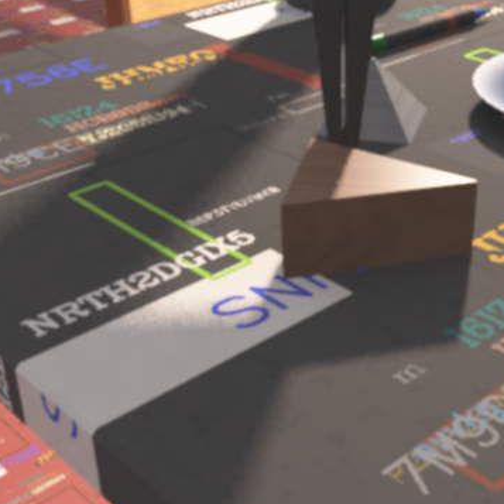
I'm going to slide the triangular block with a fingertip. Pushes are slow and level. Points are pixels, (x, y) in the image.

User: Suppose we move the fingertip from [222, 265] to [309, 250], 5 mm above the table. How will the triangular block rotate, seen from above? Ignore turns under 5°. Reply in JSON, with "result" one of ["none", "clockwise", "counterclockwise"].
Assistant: {"result": "counterclockwise"}
